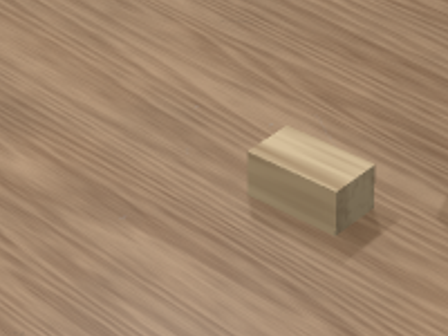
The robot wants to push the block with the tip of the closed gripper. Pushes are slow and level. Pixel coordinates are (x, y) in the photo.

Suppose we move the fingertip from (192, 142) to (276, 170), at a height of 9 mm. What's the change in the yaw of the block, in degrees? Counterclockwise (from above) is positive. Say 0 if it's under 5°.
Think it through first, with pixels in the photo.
In the photo, it goes mostly right.
The center of mass is at (310, 179).
The push's line passes through the center of mass.
Pushing right, through the center of mass, slides it with almost no turn.
Answer: 0
